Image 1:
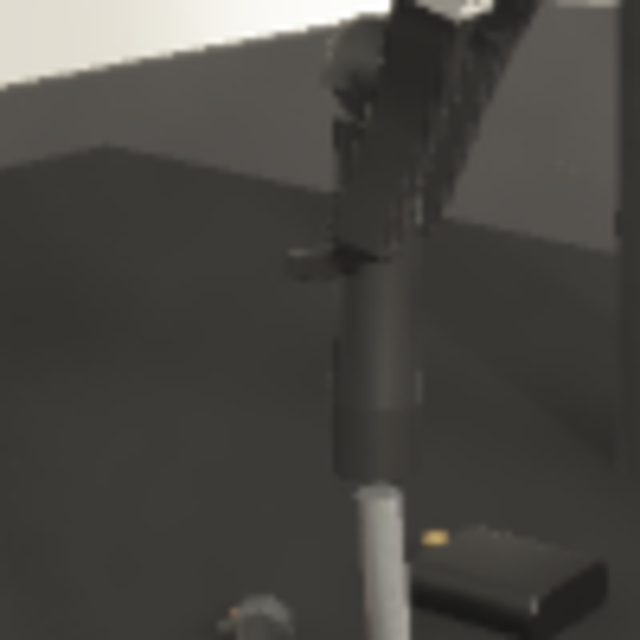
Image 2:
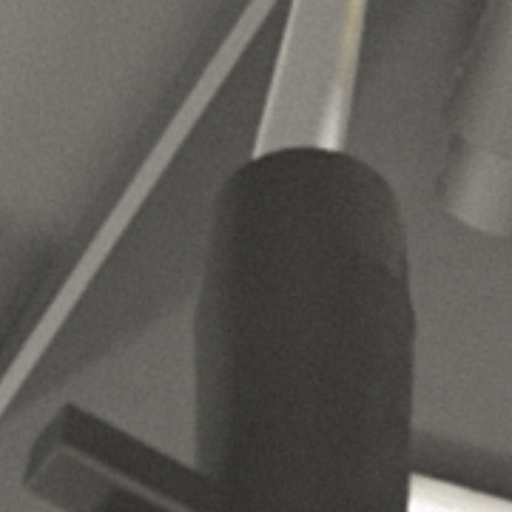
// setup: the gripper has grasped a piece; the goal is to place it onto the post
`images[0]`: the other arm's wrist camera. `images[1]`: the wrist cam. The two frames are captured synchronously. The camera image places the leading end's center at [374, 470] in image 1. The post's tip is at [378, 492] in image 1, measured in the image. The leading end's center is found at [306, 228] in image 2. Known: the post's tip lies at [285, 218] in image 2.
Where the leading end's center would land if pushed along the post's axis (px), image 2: [310, 208]
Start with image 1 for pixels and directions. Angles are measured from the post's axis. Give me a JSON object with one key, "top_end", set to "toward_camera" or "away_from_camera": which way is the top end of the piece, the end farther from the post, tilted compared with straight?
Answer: {"top_end": "away_from_camera"}
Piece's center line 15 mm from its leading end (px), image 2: [304, 366]
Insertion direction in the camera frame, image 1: [0.04, 0.88, 0.47]
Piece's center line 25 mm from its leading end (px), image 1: [377, 307]
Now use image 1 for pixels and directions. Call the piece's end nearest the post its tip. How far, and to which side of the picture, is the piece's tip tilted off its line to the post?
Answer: 5° to the left
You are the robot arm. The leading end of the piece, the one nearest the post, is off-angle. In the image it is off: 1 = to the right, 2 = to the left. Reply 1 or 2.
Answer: 2
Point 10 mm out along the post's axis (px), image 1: [373, 430]
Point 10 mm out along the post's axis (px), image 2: [269, 294]
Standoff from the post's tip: 2.8 mm
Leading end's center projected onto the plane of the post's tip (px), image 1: [375, 488]
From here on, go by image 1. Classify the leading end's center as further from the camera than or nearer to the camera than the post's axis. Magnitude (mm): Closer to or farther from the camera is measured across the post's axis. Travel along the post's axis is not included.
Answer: 1.9 mm further
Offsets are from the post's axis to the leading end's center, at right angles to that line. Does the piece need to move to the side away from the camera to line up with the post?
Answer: No
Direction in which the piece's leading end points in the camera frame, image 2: [0.00, -0.48, 0.88]
